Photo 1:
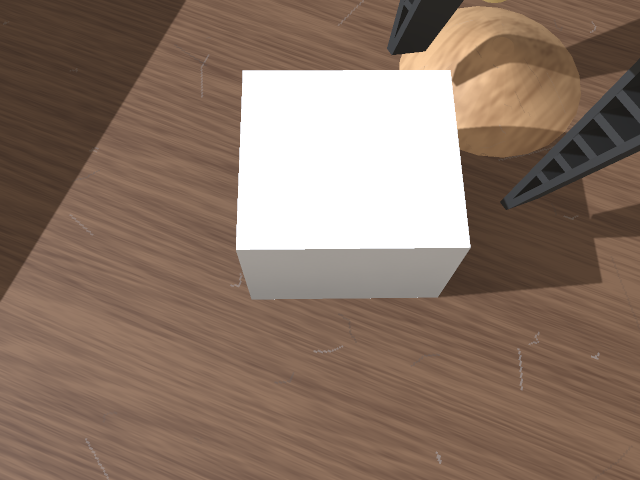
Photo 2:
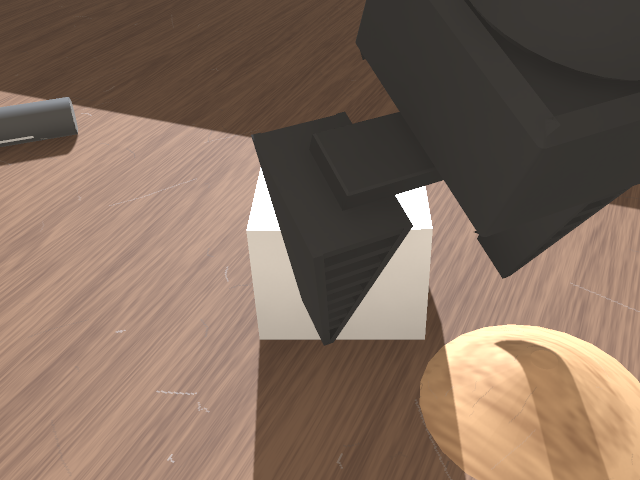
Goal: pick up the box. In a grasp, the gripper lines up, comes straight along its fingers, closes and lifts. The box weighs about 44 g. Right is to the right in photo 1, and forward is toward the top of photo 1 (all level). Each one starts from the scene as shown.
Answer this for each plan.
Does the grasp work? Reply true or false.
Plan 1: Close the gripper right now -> false
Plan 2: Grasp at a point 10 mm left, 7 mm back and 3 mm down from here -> false
